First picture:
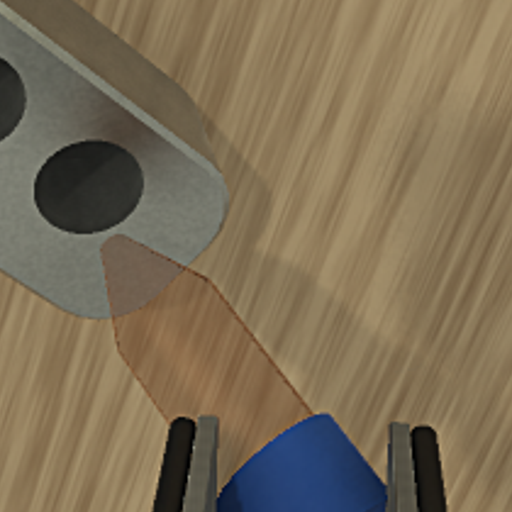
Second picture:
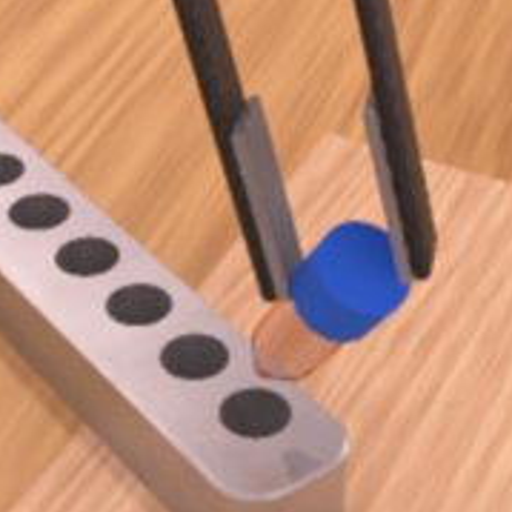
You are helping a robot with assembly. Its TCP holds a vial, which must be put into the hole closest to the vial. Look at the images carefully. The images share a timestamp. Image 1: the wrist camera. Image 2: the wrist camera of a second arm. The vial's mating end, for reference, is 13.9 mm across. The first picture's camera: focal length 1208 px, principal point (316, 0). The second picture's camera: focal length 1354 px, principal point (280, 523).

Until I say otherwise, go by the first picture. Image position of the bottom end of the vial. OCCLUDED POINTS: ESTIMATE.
(112, 243)
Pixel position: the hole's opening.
(89, 187)
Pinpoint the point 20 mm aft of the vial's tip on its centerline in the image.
(200, 364)
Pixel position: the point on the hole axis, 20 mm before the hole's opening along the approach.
(106, 275)
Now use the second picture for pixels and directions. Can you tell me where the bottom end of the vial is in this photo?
(262, 369)
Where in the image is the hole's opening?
(255, 412)
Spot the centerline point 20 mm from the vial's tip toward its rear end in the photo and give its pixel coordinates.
(302, 330)
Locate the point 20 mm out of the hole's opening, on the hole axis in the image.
(254, 335)
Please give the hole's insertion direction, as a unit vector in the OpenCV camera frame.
[-0.01, 0.67, 0.75]
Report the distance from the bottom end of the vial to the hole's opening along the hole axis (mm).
12.3
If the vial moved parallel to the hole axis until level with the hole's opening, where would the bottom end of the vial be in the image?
(262, 416)
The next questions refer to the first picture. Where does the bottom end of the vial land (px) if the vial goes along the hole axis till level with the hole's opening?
(101, 191)
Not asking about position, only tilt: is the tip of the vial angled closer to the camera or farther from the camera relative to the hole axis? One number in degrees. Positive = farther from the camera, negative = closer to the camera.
-26
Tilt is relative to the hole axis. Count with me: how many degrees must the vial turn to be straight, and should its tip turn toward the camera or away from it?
26 degrees, away from the camera.
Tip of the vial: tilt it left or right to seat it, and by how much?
Right by 21°
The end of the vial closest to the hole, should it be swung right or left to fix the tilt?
It should be swung right.
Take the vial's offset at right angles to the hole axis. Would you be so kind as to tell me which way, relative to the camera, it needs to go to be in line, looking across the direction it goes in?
Toward the camera
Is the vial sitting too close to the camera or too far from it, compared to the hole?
Too far
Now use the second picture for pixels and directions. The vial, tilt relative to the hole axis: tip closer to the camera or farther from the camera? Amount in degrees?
26° farther
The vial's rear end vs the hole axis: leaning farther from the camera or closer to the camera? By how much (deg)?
26° closer
